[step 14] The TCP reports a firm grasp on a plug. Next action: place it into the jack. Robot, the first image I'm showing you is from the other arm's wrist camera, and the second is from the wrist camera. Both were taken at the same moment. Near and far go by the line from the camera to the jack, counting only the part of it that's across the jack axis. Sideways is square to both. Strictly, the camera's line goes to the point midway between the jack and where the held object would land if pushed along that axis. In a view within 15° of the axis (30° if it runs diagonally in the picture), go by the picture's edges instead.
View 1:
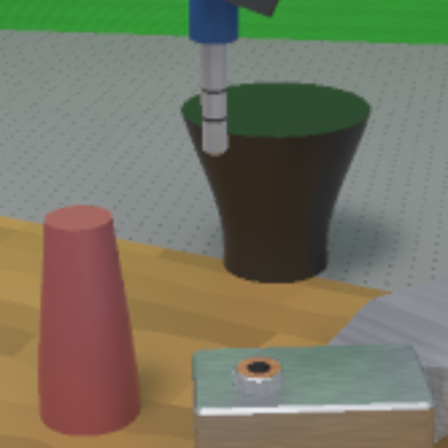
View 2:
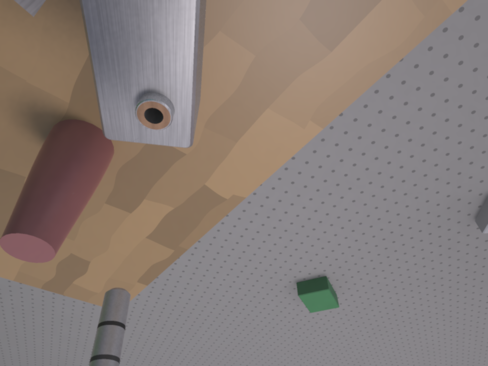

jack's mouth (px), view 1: x=258, y=367
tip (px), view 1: x=214, y=151
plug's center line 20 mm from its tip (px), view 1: x=214, y=76
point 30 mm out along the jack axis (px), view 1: x=258, y=267
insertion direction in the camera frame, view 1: [0.02, 0.92, 0.39]
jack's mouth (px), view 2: x=153, y=115
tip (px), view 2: x=118, y=291
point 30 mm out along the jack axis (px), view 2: x=135, y=171
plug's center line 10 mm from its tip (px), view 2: x=110, y=330
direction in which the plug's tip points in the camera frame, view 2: [-0.08, -0.70, 0.71]
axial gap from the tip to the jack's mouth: 63.5 mm
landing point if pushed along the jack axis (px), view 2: x=160, y=140
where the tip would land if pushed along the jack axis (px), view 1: x=218, y=372
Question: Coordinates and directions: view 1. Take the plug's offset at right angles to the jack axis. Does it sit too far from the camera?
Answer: No.
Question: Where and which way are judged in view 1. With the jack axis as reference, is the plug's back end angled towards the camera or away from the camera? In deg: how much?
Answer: 4° towards
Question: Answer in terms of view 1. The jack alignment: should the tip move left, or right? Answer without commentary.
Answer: right
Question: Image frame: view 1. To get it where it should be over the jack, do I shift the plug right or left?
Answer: right
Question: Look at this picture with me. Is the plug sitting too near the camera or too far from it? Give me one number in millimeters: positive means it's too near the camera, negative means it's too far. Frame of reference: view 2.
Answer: -10.2 mm
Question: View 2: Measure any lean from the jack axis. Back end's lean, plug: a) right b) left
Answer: a
